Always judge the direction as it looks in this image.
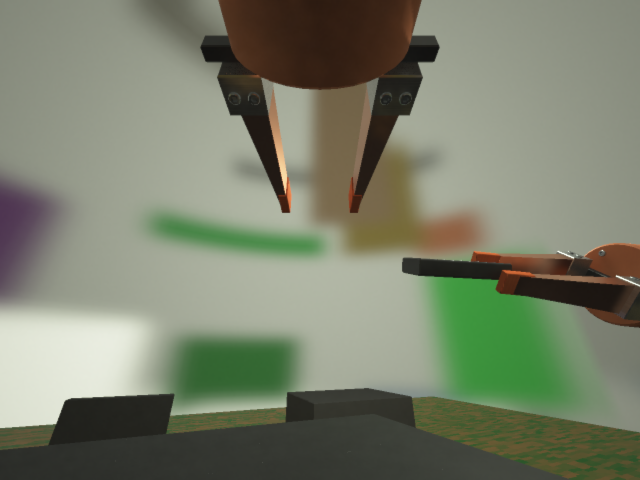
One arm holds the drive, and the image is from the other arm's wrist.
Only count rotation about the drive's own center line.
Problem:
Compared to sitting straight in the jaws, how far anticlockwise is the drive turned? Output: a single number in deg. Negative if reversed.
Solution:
22
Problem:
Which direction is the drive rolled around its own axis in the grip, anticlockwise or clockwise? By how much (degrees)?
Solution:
22° anticlockwise
